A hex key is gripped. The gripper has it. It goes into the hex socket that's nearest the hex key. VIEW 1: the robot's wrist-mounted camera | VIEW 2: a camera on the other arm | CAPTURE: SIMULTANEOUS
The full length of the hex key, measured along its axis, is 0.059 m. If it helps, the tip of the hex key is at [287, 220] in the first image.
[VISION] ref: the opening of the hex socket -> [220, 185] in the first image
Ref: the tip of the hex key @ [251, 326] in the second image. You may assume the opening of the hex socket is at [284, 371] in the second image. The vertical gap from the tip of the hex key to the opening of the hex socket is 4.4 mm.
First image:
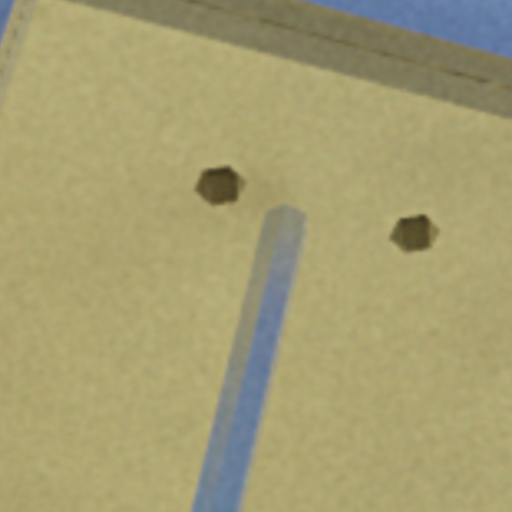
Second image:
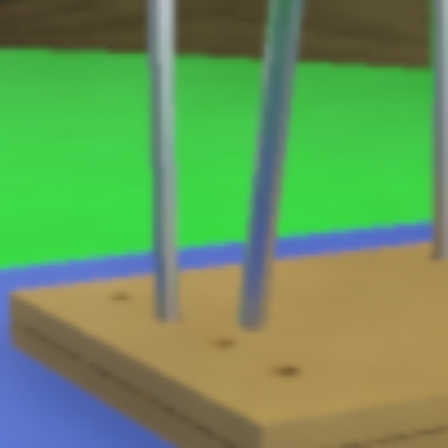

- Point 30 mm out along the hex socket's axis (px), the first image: [244, 487]
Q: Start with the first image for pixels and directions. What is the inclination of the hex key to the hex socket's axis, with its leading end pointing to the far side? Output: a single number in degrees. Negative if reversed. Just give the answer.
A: 4
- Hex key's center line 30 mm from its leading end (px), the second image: [280, 58]
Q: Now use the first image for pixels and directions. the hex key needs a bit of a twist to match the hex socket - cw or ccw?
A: cw
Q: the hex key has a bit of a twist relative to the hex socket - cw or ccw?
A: ccw
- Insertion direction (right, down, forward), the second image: [0.01, 0.97, 0.25]
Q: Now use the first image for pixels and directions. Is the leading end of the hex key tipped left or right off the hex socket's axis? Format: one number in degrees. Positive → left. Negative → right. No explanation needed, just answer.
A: -12
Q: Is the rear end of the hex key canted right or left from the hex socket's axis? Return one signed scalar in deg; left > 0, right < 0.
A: 12
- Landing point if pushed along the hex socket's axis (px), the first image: [282, 180]
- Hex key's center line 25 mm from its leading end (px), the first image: [231, 453]
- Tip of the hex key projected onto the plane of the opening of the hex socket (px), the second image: [252, 365]
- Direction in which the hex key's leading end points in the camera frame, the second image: [-0.10, 0.90, 0.43]
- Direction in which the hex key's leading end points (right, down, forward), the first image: [0.07, -0.70, 0.71]
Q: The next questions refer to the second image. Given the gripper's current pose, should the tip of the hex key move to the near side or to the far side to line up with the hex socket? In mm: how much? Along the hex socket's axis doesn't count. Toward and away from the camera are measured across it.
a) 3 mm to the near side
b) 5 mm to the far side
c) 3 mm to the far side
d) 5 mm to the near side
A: a
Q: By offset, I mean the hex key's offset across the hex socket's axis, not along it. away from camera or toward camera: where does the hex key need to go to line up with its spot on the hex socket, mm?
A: toward camera, 3 mm
